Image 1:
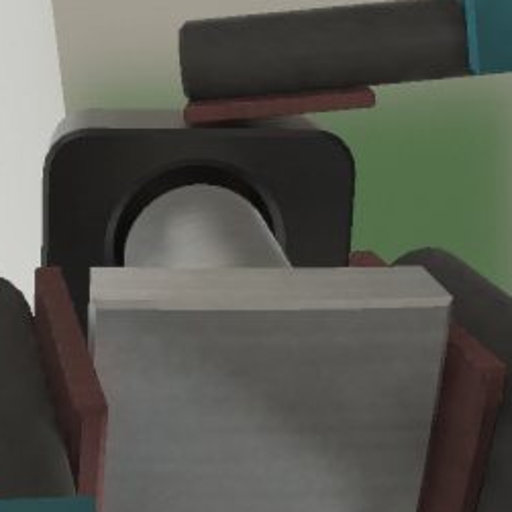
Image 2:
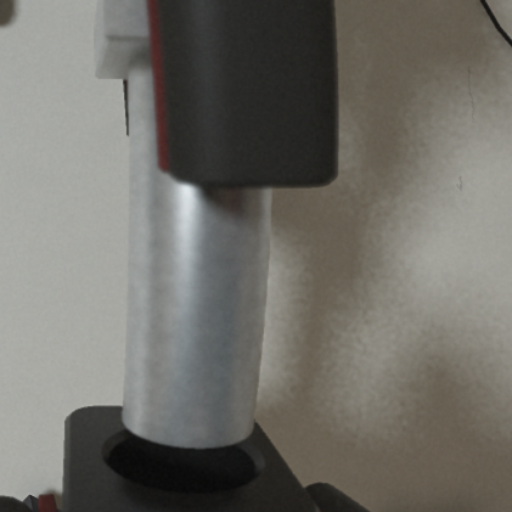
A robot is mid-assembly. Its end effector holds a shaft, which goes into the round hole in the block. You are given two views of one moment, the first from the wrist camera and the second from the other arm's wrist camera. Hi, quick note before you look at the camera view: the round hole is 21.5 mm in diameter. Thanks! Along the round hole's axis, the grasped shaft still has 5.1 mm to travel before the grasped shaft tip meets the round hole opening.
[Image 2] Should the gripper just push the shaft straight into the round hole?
Yes. It's lined up and straight, so push it straight in.
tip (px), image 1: (198, 257)
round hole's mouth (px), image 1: (195, 248)
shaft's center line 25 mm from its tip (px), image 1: (219, 326)
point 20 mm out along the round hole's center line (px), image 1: (210, 296)
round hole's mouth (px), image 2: (183, 453)
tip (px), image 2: (187, 420)
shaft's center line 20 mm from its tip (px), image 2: (197, 277)
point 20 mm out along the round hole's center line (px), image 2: (194, 315)
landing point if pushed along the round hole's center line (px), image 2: (184, 453)
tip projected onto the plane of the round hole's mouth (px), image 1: (195, 246)
